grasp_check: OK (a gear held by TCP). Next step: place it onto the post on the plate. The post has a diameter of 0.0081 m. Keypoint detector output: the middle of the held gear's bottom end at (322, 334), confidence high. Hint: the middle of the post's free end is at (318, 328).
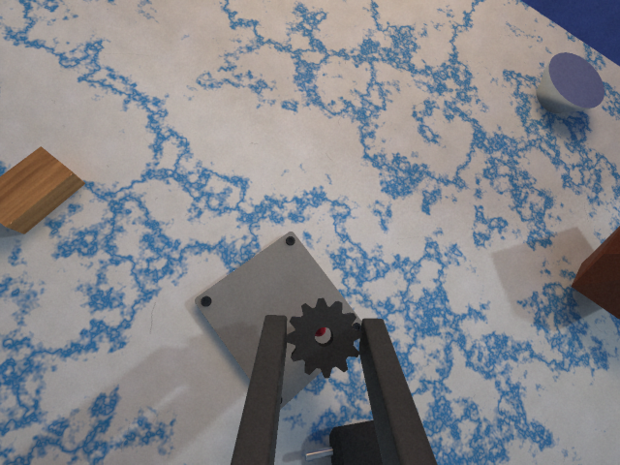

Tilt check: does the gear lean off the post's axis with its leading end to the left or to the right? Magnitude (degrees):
right, 10 degrees

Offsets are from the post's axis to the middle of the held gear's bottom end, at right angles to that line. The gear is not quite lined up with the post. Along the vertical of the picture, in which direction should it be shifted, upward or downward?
Upward

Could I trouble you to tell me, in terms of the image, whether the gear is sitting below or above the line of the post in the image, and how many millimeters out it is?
Below, 2.5 mm
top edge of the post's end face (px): (318, 322)
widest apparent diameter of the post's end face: 12 px
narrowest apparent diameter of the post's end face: 12 px
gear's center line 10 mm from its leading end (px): (323, 336)
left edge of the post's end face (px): (313, 328)
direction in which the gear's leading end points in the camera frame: [-0.02, 0.22, 0.97]
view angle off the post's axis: 13 degrees

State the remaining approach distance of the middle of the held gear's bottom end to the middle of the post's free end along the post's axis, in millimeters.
Unclear from nearly end-on: roughly 5 to 24 mm. A side view would help.
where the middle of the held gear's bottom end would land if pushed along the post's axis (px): (318, 333)
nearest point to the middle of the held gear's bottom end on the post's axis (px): (322, 329)
